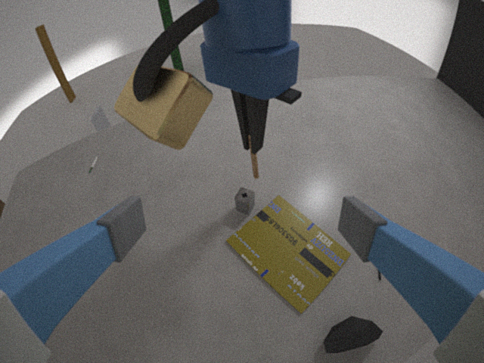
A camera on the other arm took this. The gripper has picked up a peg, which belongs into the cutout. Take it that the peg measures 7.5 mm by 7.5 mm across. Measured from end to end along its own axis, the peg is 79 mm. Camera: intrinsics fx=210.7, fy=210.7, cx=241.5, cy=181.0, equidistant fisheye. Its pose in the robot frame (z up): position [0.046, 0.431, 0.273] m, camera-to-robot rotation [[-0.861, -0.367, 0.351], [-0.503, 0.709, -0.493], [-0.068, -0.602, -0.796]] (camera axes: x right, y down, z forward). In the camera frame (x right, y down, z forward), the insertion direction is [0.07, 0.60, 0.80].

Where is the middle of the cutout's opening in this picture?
(244, 195)
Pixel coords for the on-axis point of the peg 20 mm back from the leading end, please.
(255, 168)
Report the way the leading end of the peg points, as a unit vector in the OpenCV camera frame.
[0.12, 0.58, 0.80]
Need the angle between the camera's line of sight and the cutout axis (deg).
34
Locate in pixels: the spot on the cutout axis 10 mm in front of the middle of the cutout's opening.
(244, 191)
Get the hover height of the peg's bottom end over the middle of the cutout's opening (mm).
0.4
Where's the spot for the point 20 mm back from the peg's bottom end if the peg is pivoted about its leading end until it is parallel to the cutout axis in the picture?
(256, 168)
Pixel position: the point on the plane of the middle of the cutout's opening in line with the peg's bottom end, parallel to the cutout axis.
(256, 177)
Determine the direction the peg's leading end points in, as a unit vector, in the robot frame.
[-0.04, -0.04, -1.00]
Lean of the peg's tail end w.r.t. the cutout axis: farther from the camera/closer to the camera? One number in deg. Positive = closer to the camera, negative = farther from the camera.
1
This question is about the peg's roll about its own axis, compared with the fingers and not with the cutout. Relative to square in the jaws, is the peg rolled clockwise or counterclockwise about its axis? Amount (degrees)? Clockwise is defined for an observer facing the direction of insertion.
Can't tell exactly from this view: somewhere between 20 deg clockwise and 31 deg counterclockwise. I'd look again from closer, or from another side.
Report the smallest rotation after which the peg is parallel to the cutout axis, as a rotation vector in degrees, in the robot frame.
[3, -2, 0]
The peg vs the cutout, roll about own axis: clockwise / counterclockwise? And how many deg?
Can't tell exactly from this view: somewhere between 45 deg clockwise and 6 deg counterclockwise. A closer look or another angle would help.
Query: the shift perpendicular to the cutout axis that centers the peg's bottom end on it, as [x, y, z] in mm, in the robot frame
[-0.2, 34.6, 0.0]
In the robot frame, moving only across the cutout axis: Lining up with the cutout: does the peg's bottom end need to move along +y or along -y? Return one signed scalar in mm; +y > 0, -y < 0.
34.6
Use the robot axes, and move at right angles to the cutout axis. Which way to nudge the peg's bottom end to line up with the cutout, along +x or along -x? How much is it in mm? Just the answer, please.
0.2 mm -x
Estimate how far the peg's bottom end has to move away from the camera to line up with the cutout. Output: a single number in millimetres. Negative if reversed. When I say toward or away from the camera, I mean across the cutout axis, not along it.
-29.5
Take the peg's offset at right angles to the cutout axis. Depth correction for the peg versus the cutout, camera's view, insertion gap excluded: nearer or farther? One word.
nearer
